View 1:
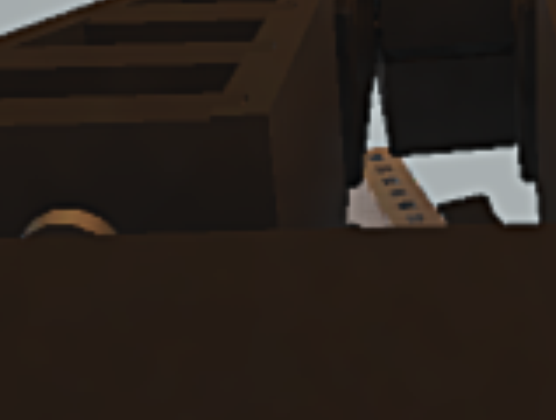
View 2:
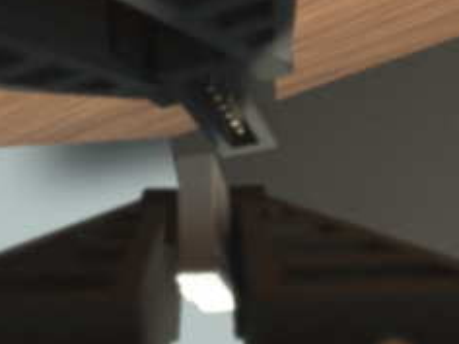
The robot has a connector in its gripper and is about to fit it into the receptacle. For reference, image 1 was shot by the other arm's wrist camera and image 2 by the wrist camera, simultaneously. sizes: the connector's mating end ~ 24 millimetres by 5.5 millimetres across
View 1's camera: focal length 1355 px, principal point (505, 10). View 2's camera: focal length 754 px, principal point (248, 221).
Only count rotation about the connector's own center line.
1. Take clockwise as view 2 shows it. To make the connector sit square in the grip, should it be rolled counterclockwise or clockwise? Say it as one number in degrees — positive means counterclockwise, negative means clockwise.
-8
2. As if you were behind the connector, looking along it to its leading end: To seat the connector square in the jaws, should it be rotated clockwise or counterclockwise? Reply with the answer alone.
clockwise
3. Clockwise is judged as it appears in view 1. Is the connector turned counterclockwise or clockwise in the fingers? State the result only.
clockwise
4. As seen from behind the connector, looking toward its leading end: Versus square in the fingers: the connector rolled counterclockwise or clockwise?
counterclockwise
